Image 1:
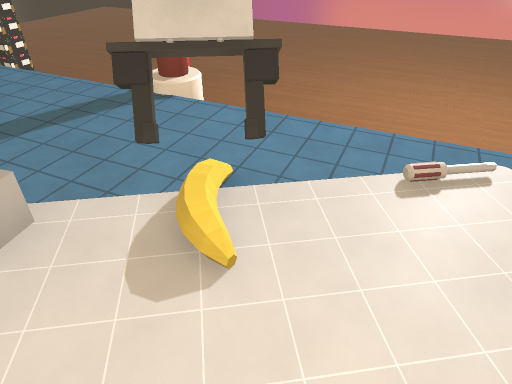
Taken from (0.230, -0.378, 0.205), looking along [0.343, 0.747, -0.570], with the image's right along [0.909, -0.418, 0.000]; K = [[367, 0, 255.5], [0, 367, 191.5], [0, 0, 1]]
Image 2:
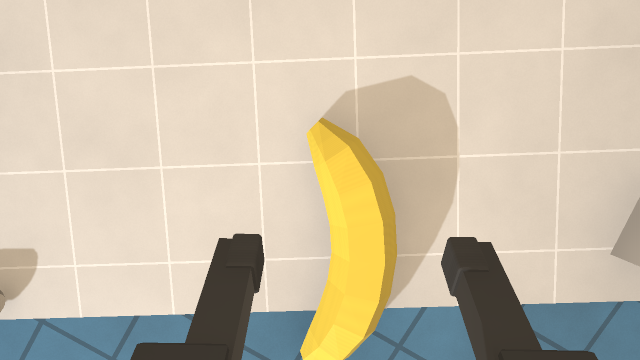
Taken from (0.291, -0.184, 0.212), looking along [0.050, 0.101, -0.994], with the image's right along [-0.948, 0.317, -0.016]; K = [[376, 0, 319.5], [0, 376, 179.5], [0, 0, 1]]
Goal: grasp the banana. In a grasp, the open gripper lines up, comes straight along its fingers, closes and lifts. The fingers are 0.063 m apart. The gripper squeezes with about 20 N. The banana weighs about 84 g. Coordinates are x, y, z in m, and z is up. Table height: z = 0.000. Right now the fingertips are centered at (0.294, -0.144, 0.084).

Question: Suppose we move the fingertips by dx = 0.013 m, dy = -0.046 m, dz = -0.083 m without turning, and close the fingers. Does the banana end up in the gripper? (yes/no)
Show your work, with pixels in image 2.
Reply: Open fingertips: (238, 135) and (351, 137)
Their height above the table: 0.001 m
Way in: a finger hits the banana at (371, 186).
Answer: no

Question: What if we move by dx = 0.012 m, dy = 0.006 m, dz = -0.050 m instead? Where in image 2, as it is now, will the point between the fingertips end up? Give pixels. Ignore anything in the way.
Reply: (325, 238)

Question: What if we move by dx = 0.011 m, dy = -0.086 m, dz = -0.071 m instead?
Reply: (271, 62)

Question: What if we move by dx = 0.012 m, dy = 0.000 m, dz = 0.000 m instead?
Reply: (320, 259)

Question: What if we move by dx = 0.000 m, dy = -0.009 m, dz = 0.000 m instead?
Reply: (345, 226)
